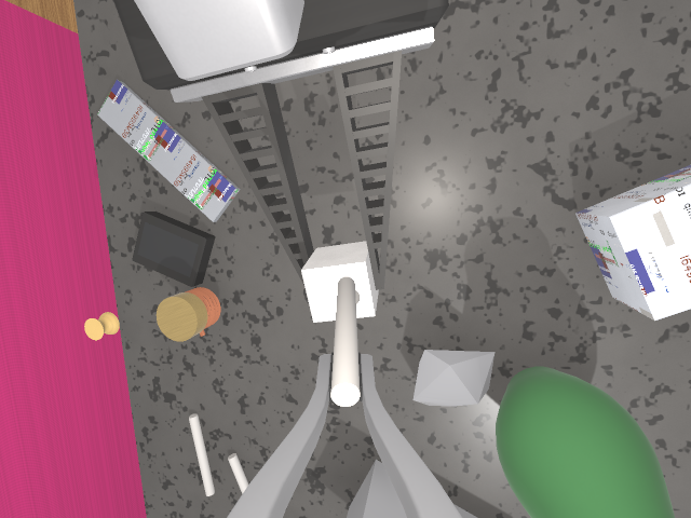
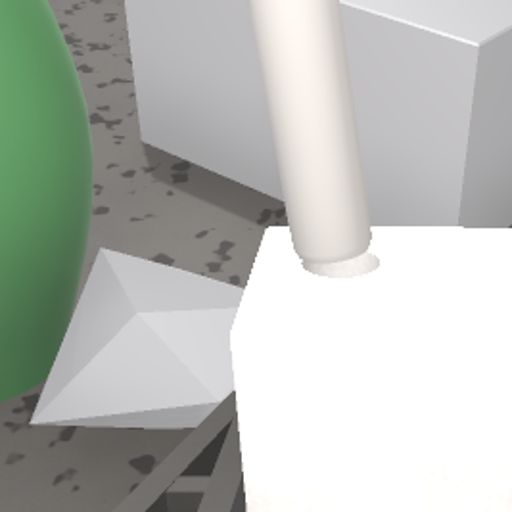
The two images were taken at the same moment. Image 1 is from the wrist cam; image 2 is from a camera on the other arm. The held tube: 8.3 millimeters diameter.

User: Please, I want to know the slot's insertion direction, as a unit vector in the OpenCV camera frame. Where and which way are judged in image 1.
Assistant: [0.14, -0.32, 0.94]

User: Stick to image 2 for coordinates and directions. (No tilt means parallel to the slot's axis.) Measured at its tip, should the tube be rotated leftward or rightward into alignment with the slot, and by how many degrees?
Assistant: Leftward, 7°

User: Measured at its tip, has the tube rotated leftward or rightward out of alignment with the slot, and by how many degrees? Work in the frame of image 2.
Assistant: Rightward, 7°

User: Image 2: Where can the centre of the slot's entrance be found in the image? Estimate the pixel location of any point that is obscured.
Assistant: (341, 262)

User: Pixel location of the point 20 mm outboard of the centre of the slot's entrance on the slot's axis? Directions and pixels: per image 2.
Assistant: (336, 80)

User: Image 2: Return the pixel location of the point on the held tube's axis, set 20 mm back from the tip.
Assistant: (300, 45)

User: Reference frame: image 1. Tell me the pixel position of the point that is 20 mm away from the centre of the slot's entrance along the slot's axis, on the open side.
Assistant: (345, 315)

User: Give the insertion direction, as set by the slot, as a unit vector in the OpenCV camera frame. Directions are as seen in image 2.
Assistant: [0.00, 0.84, 0.54]

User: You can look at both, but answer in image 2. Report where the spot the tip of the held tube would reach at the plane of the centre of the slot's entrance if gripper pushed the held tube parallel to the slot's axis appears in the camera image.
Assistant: (335, 296)

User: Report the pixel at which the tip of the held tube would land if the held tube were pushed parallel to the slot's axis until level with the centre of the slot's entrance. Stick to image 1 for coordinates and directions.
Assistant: (347, 279)

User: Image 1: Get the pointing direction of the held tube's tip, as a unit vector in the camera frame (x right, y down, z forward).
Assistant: [0.01, -0.33, 0.94]

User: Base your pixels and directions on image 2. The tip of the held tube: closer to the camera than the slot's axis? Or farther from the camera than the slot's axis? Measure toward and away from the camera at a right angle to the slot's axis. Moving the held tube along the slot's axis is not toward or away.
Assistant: closer

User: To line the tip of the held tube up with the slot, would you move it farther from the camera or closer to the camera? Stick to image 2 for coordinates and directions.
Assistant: farther

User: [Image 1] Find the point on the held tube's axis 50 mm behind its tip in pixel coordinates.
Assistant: (345, 339)

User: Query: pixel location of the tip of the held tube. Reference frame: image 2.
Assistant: (334, 250)

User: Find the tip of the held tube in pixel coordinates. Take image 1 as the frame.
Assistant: (346, 284)

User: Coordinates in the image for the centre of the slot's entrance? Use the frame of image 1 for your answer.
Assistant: (351, 297)

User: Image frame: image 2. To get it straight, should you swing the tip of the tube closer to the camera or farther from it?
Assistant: farther

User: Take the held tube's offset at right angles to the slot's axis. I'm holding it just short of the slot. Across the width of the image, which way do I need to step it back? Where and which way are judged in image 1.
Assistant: To the right.

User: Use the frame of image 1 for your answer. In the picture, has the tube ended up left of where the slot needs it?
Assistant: Yes
